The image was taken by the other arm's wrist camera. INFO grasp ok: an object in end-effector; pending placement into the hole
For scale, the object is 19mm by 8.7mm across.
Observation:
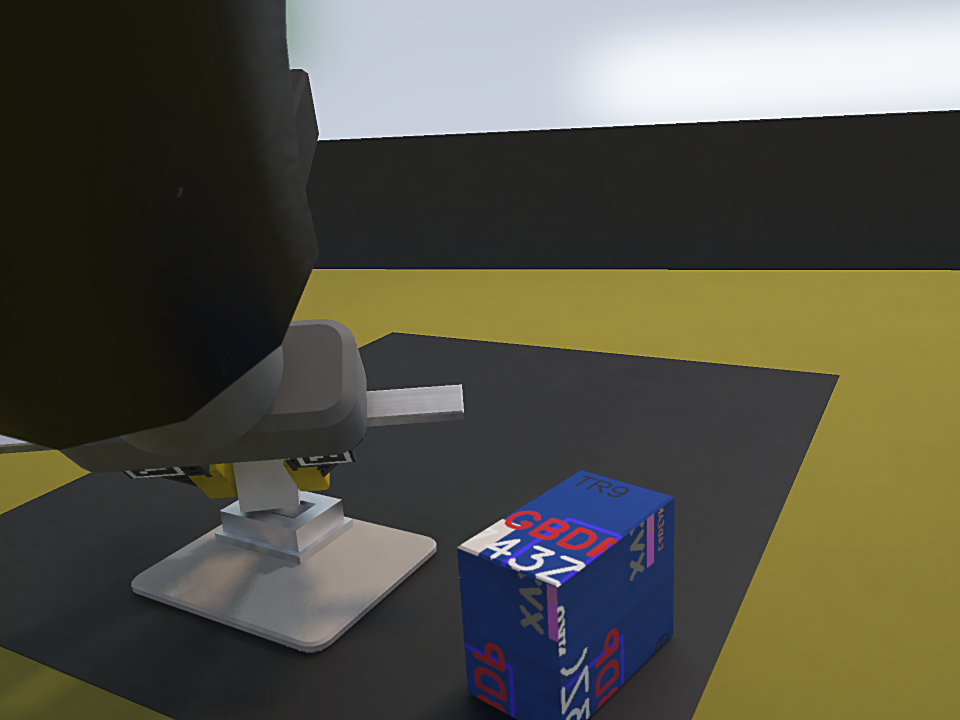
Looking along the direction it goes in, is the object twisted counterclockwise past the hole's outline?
Yes.

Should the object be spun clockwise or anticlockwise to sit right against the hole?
clockwise

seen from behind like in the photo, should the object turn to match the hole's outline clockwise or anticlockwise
clockwise

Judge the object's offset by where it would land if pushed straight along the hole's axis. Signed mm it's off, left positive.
3.0 mm

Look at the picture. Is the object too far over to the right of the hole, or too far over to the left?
left

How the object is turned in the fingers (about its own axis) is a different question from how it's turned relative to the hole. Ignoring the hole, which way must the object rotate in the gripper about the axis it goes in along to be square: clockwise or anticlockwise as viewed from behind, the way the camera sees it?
clockwise
